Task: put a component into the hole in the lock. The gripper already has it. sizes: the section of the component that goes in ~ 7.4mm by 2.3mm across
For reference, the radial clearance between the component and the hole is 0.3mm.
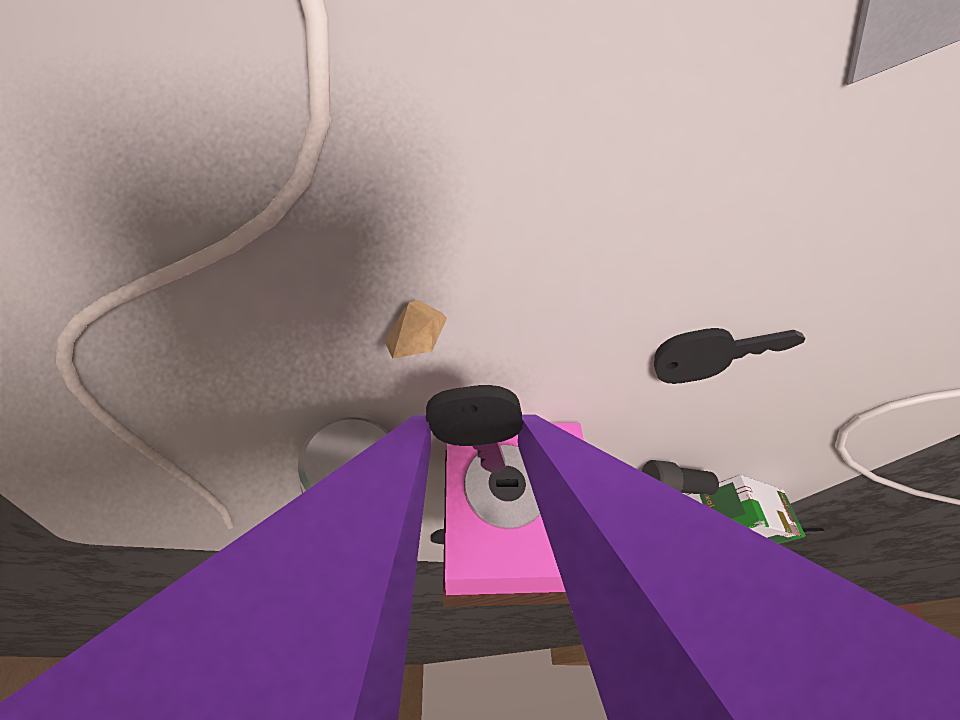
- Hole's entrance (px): (507, 483)
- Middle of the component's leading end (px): (495, 469)
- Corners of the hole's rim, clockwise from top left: (495, 479), (517, 479), (518, 486), (496, 487)
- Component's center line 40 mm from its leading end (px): (469, 402)
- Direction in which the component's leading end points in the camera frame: [0.19, 0.60, 0.78]
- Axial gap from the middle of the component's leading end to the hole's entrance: 20 mm
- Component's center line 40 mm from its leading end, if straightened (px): (507, 400)
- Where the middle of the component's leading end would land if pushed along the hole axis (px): (491, 492)
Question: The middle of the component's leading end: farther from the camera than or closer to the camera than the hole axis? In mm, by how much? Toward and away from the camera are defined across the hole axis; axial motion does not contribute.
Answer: Closer, 5 mm
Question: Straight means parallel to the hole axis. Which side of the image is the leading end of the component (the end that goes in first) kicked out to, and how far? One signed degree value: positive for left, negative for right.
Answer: -13°
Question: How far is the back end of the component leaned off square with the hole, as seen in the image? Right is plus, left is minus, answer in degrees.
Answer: -13°
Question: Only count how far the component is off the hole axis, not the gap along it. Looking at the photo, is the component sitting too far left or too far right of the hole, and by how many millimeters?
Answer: Too far left, 5 mm
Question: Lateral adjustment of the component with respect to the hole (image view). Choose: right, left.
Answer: Right
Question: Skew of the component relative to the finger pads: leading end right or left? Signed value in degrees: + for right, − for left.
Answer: 14
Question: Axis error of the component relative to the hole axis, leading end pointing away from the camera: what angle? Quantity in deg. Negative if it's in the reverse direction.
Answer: 3
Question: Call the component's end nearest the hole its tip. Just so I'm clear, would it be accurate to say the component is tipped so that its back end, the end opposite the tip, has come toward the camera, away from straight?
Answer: Yes
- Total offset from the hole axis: 7 mm
